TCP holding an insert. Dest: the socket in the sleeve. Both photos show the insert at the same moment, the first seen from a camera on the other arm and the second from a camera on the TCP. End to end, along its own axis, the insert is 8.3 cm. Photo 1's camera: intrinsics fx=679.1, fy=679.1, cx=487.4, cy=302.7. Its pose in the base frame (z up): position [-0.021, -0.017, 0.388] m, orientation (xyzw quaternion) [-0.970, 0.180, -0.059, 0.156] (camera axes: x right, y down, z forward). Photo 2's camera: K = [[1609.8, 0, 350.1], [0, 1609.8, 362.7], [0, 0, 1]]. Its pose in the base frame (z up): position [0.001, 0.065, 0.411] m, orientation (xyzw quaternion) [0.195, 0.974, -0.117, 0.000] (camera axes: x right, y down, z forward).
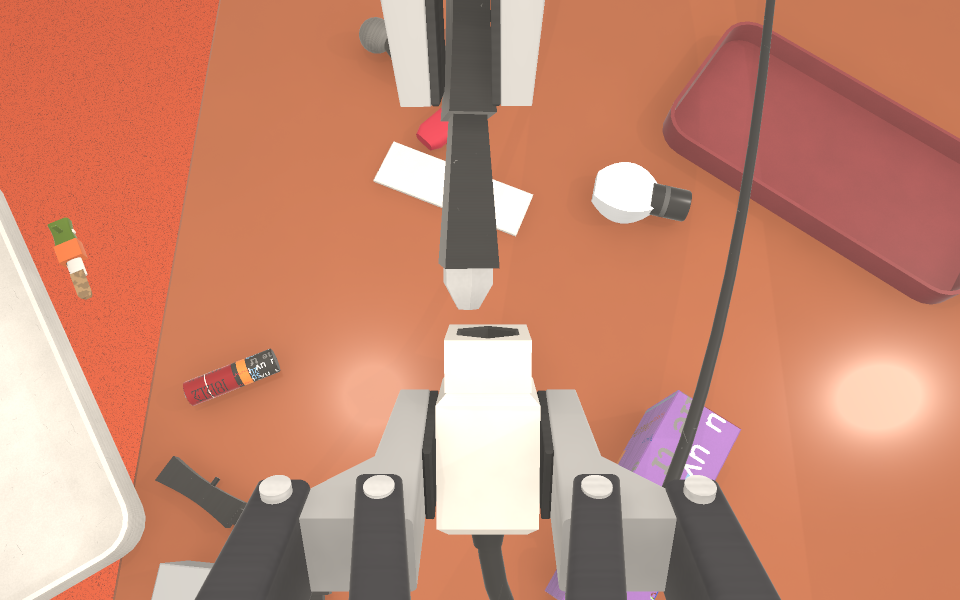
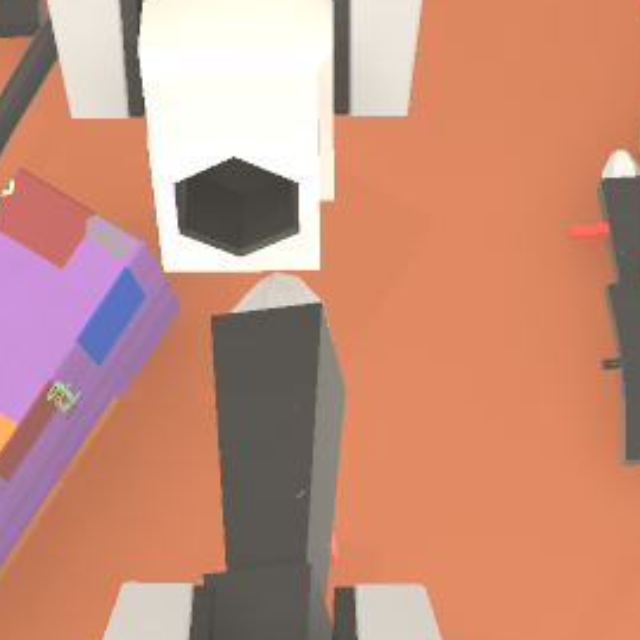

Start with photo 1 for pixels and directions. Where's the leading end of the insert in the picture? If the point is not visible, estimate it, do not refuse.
(467, 308)
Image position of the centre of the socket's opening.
(487, 331)
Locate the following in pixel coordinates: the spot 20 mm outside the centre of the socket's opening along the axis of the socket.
(487, 224)
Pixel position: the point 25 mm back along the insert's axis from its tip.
(467, 179)
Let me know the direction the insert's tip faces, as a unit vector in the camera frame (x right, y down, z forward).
[0.00, 0.99, 0.14]
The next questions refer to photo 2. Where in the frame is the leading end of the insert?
(281, 287)
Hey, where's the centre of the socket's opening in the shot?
(237, 208)
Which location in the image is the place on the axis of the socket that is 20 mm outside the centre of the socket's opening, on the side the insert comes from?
(231, 371)
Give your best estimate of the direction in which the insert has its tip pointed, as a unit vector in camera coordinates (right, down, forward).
[-0.02, -0.76, 0.64]
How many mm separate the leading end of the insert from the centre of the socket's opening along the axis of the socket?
3 mm
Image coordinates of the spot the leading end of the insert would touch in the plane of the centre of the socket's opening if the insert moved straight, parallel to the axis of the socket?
(281, 262)
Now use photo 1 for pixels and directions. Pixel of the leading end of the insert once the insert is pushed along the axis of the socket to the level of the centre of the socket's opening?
(468, 325)
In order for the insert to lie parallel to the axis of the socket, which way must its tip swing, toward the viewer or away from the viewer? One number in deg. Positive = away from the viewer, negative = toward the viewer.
0
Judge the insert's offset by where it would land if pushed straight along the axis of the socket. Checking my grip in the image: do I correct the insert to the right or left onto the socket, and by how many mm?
Right, 4 mm
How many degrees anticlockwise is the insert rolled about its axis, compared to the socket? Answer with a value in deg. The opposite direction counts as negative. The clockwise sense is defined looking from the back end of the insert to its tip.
+10
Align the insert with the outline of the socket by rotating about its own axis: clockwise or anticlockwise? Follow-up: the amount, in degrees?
10 degrees clockwise
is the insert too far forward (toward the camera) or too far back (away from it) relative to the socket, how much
too far back, 7 mm
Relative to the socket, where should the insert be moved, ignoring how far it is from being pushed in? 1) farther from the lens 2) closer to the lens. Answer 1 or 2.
2
